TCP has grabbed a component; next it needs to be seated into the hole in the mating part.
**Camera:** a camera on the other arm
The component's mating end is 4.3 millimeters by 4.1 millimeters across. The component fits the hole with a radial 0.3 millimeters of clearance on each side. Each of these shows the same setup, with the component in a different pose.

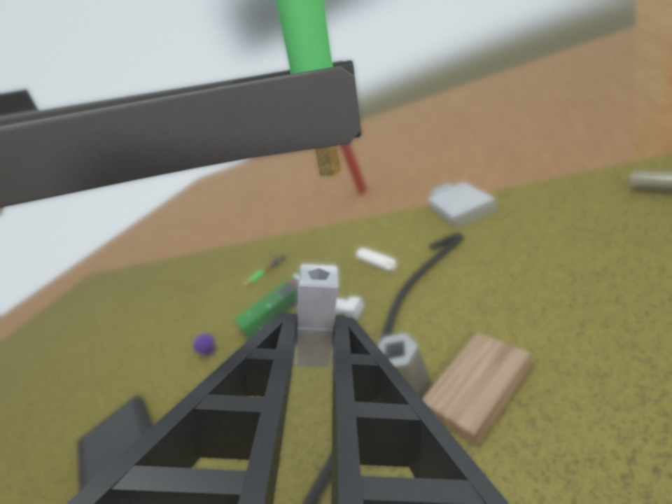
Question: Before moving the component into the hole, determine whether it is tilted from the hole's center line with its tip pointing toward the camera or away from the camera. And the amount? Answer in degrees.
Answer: away, 3.1°

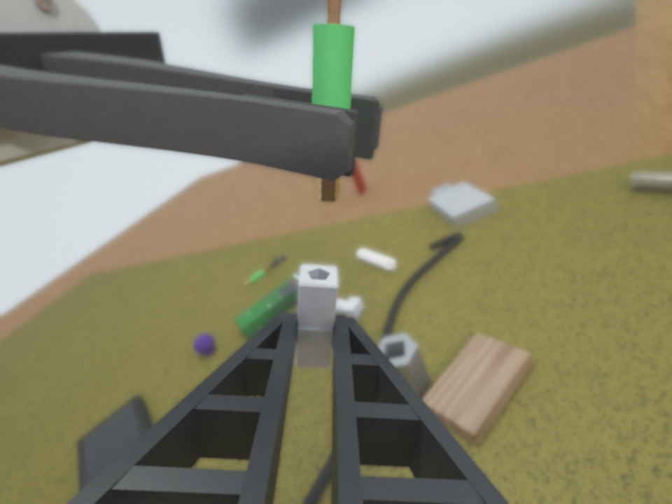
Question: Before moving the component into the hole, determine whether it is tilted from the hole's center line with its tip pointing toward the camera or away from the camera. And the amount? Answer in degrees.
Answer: 0.0°

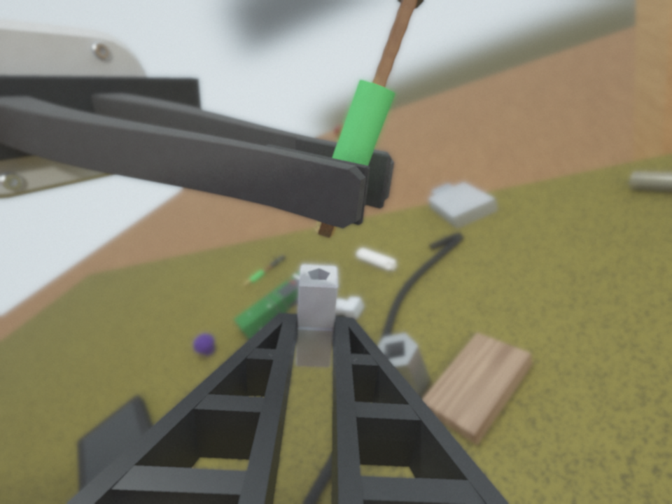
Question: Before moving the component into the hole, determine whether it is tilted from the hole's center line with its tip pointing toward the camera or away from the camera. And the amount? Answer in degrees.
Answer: toward, 4.6°

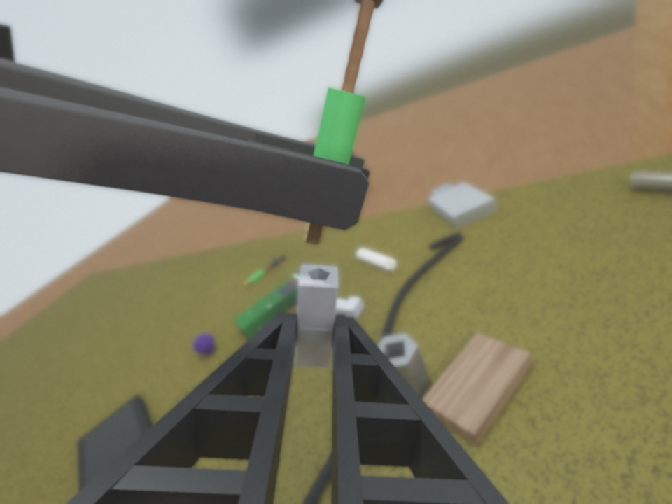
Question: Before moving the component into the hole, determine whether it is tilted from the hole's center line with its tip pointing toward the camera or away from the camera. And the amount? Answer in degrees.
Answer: toward, 2.9°

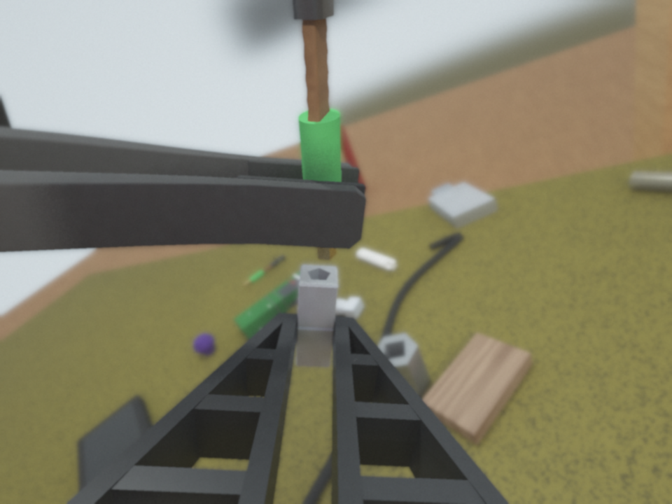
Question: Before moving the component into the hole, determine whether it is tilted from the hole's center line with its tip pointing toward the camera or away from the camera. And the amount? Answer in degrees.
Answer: away, 8.8°

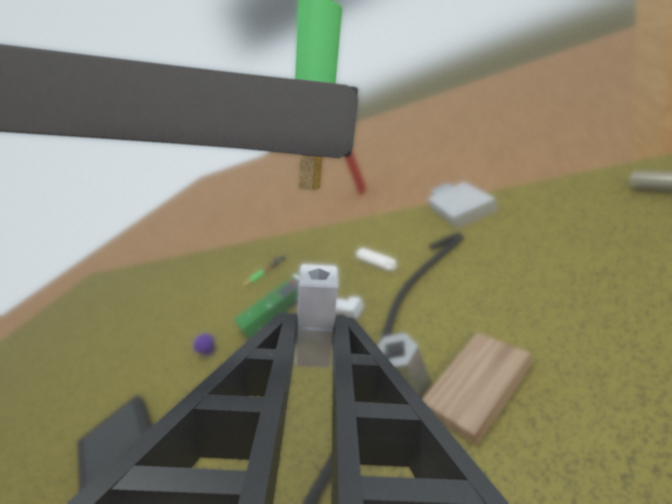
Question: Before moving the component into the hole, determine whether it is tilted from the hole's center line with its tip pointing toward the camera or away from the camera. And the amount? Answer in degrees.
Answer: toward, 5.6°

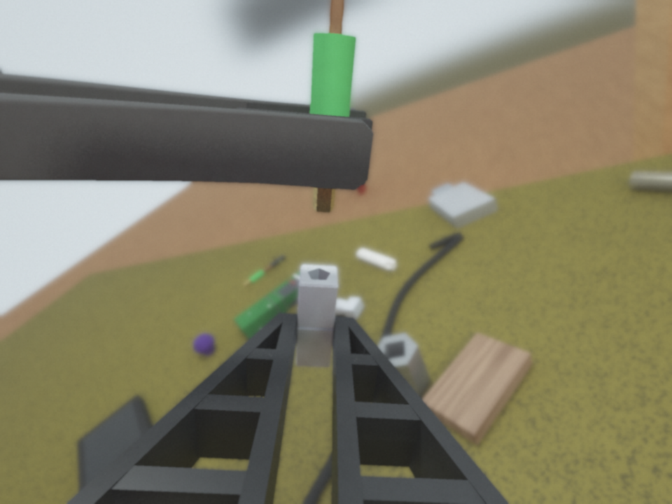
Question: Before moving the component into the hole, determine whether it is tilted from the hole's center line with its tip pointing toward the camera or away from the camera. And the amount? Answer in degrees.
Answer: 0.0°

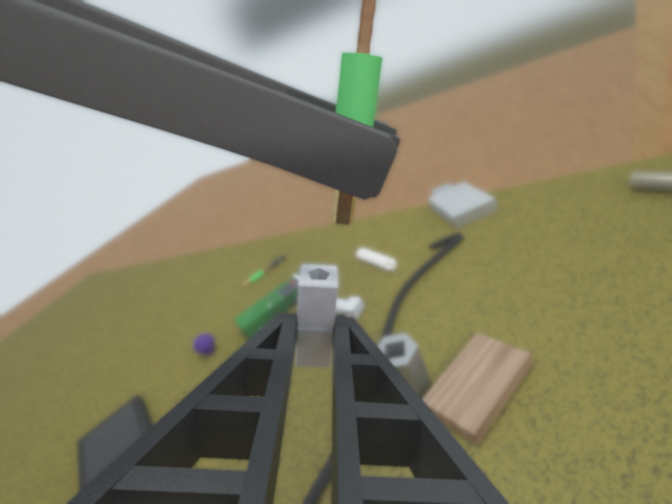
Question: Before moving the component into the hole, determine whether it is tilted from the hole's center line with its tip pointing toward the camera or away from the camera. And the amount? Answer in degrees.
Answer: toward, 2.2°
